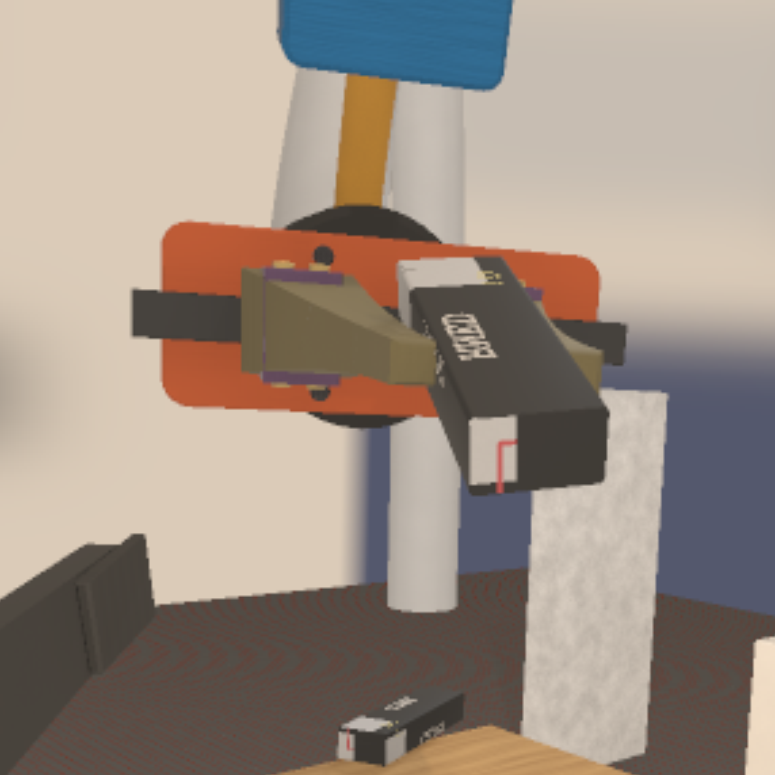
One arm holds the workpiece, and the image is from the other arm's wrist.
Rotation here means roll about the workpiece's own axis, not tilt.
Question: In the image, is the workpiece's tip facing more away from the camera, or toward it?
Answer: toward
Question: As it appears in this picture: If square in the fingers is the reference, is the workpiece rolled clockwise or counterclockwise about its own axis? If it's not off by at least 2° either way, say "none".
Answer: counterclockwise
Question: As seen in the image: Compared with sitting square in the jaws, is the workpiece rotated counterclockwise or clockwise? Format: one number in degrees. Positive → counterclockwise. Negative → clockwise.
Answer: 8
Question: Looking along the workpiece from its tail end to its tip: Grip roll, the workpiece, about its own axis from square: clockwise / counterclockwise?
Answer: clockwise
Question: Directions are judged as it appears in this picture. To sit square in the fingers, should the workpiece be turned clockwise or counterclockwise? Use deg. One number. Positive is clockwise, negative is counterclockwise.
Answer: 8
